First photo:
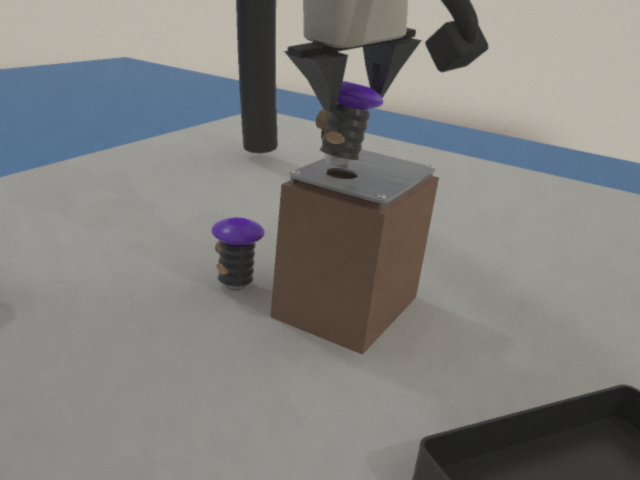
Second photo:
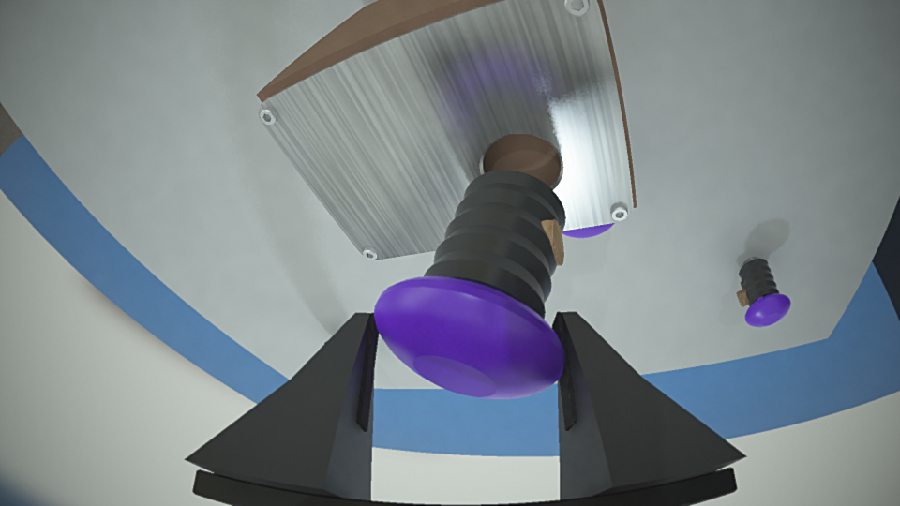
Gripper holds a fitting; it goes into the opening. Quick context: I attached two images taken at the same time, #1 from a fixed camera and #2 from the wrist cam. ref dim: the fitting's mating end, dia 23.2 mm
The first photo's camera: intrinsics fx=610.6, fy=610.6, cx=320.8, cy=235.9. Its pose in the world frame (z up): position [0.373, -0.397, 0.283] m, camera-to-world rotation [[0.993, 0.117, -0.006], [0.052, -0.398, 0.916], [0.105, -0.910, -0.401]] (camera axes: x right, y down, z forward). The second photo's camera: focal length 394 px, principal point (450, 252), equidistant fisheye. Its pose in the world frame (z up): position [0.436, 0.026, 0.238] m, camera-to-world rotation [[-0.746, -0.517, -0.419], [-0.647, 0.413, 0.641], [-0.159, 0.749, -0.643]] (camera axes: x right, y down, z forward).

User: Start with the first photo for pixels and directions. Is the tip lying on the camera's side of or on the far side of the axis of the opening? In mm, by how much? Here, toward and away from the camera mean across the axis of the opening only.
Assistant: far side, 5.3 mm
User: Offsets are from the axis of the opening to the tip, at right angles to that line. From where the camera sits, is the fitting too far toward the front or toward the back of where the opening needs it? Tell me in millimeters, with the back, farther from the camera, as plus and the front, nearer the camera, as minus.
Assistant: +5.3 mm
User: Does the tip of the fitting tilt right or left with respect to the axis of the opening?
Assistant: left
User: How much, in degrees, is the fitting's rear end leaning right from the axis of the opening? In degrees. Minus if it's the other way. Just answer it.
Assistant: 7.1
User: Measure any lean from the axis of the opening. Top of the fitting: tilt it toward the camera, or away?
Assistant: Toward
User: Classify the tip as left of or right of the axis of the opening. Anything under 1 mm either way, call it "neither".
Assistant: left
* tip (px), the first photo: (336, 164)
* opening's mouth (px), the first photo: (341, 173)
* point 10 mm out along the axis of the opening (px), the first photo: (343, 161)
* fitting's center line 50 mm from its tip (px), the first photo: (351, 104)
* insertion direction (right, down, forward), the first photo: [-0.10, 0.91, 0.40]
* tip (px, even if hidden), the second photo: (519, 196)
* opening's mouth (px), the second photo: (521, 169)
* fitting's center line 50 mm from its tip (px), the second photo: (475, 322)
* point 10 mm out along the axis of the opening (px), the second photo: (520, 188)
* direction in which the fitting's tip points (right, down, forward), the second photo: [0.33, -0.73, 0.60]
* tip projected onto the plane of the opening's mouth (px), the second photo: (519, 186)
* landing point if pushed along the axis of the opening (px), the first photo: (336, 170)
